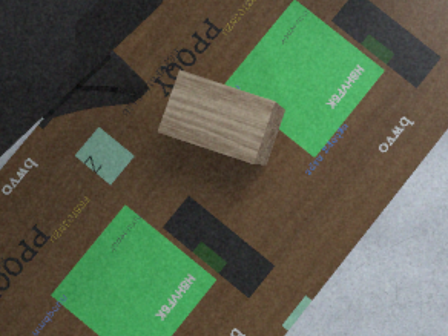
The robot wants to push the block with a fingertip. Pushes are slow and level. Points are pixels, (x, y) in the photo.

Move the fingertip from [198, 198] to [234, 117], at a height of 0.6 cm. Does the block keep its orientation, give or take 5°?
Yes
